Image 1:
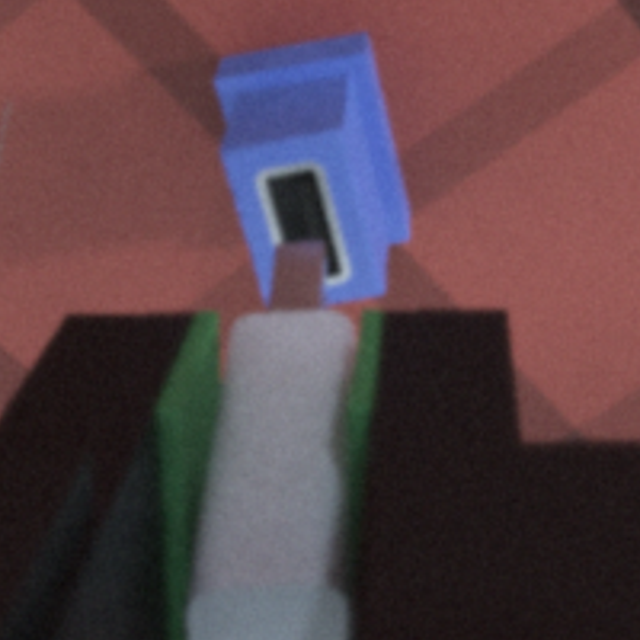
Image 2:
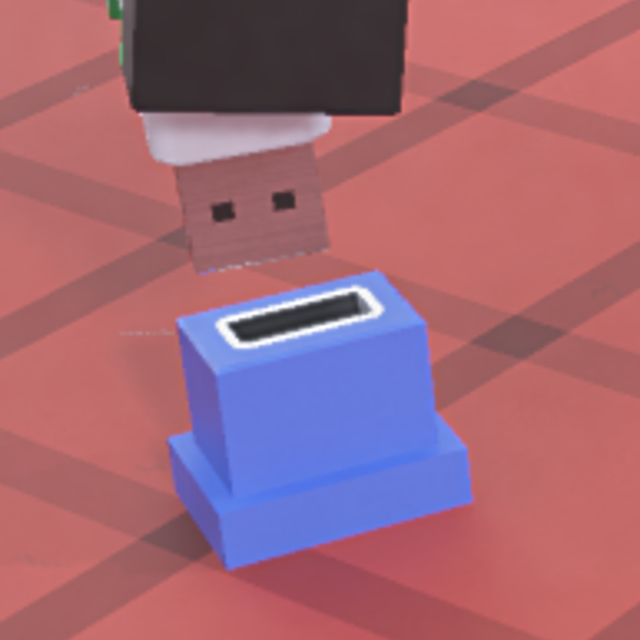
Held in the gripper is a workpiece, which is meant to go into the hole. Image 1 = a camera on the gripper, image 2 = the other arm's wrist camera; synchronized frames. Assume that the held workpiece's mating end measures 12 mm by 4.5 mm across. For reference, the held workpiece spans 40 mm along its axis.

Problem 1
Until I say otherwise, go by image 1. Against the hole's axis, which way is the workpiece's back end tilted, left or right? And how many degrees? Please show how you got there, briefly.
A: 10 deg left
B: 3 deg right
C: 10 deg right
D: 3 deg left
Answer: Leading end at (303, 293)
30 mm back along its center line: (281, 550)
If it were straight, that would be at (264, 537)
The difference has a component of 19.0 px right
At about 14.06 px/mm, that's 19.0 / 14.06 = 1.4 mm
Its back end leans asin(1.4 / 30) = 3° that way, so its leading end points left
Final answer: B

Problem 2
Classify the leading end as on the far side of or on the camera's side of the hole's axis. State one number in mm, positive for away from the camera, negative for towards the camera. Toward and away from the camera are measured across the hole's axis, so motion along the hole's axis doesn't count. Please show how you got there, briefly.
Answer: Image 1: leading end at (303, 293), hole at (304, 227)
Image 2: leading end at (260, 251), hole at (300, 317)
Let g be the gap along the axis, d the offset away from image 1's camera, and s the offset to the right in image 1
s ≈ 0.9 mm
In image 1 it looks 6.1 mm out along the axis: 0.53 g + 0.85 d - 0.01 s = 6.1
In image 2 it looks 6.2 mm out along the axis: 0.89 g + 0.04 d - 0.45 s = 6.2
Solving: g = 7.3 mm, d = 2.6 mm
Final answer: 2.6

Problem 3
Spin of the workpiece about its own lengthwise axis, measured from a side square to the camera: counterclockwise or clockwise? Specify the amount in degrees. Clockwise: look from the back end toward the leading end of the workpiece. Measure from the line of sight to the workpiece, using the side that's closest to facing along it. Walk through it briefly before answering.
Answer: Across its leading end, its midline runs from (278, 294) to (327, 292)
Square to the camera, that would run from (278, 292) to (327, 294)
So it's rolled about 6° counterclockwise
Final answer: Counterclockwise, 6 deg

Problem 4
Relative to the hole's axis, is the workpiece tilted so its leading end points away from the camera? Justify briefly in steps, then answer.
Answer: If it were straight, the workpiece would be seen about 35° from end-on
It's seen about 37° from end-on
Its back end leans 37 - 35 = 2° away from the camera, so its leading end points towards the camera
Final answer: No

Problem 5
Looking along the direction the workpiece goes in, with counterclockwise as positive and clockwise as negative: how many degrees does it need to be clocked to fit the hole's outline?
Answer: 11°

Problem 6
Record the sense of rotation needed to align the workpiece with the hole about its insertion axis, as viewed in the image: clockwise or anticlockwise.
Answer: anticlockwise

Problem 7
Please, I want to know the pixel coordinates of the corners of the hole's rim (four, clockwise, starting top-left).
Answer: (263, 177), (315, 168), (343, 275), (294, 284)

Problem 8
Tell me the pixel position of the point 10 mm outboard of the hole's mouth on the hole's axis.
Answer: (294, 286)

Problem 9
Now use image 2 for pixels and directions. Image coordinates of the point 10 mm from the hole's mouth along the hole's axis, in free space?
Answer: (287, 217)

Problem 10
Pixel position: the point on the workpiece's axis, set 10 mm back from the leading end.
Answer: (242, 151)

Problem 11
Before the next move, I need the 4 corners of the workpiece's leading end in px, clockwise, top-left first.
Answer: (189, 253), (324, 228), (331, 250), (195, 276)

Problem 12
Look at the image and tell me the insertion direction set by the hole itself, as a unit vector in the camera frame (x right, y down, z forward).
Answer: [0.02, 0.88, 0.48]

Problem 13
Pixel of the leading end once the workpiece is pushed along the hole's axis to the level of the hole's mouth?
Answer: (270, 324)

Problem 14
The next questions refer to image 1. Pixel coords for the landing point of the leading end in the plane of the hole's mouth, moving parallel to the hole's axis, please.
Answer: (309, 250)
